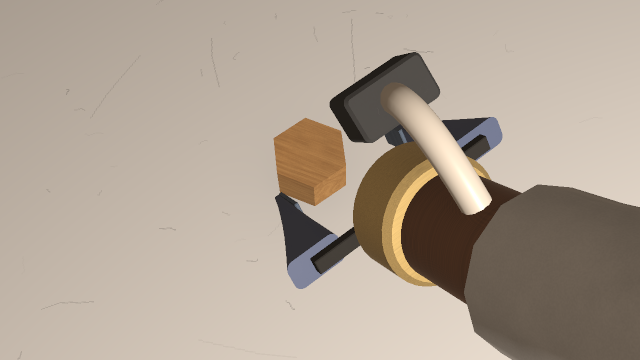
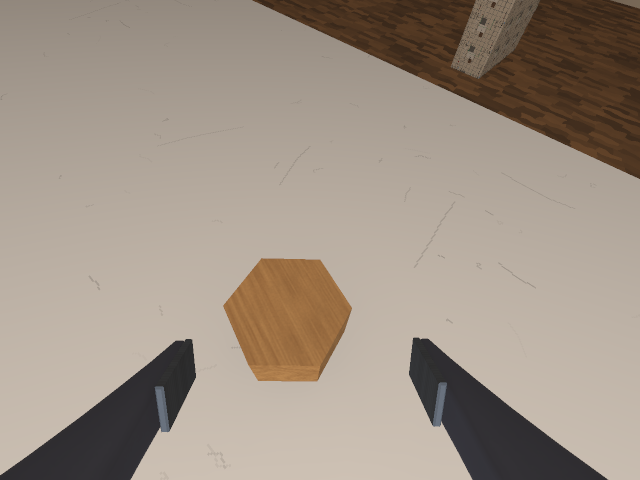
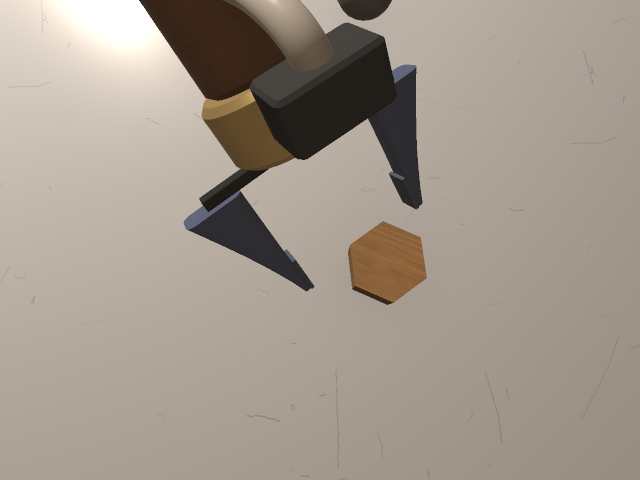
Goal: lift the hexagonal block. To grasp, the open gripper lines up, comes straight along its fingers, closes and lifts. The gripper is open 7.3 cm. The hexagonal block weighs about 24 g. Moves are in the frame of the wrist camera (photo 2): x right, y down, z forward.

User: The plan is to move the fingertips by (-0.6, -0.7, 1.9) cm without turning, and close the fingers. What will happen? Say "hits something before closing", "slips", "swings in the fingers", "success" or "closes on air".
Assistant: success
